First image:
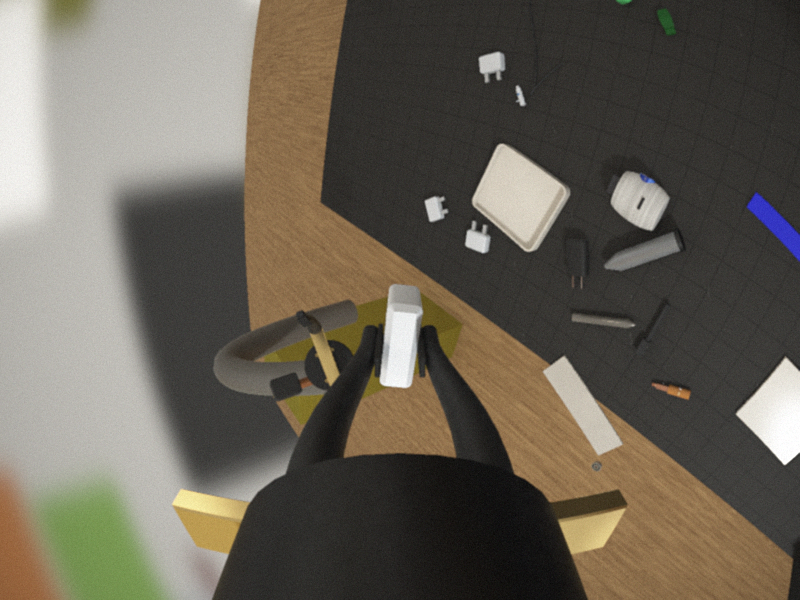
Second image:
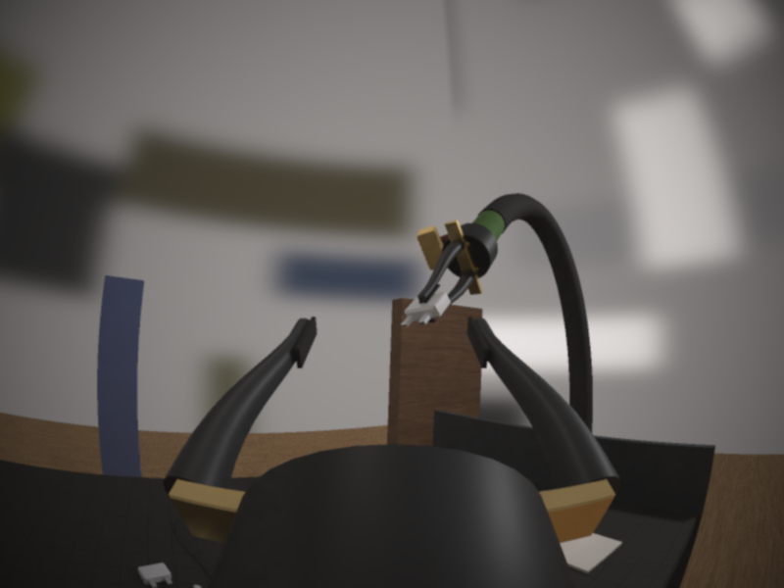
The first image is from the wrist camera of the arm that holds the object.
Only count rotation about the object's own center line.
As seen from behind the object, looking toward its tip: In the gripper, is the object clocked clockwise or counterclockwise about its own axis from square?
clockwise

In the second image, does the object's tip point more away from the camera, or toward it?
toward

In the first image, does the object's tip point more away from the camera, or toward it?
away
